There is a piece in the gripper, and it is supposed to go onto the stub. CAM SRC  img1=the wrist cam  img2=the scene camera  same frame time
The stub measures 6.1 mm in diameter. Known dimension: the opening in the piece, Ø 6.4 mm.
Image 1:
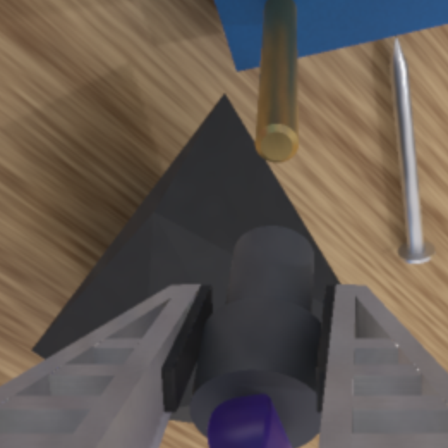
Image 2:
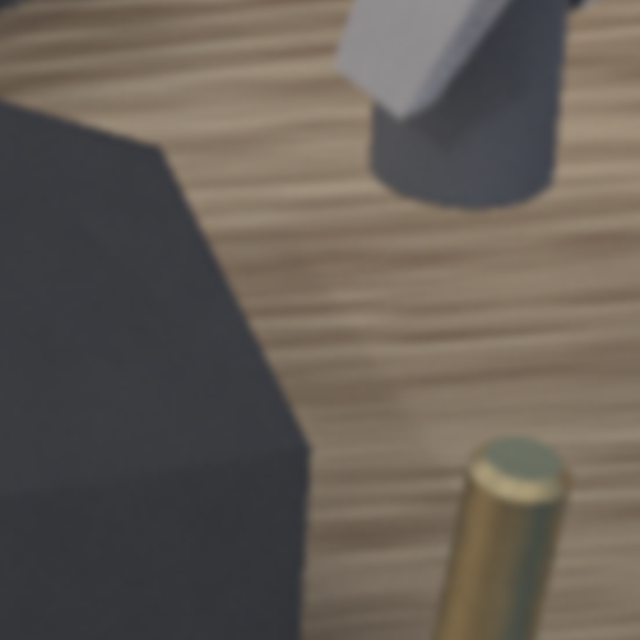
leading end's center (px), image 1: (274, 254)
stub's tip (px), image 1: (276, 146)
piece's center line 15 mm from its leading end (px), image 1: (265, 341)
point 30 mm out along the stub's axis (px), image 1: (273, 271)
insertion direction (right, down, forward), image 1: [-0.06, -0.55, 0.83]
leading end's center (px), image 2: (461, 174)
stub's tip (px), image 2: (523, 458)
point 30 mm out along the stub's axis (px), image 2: (621, 4)
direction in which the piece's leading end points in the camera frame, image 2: [-0.05, 0.92, 0.39]
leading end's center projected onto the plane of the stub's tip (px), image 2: (416, 402)
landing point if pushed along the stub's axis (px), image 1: (275, 192)

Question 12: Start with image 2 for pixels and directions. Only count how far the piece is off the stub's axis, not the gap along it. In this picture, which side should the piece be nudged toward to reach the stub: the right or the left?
It should be nudged toward the right.

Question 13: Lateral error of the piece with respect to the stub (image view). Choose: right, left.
Left

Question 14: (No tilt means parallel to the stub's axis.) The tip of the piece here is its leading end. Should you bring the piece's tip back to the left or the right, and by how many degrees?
The left, 6°

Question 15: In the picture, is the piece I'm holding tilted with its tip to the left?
No

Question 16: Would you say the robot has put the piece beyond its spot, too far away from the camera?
Yes

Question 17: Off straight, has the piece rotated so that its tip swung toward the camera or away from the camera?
Toward the camera

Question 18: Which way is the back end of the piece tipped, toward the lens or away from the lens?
Away from the lens
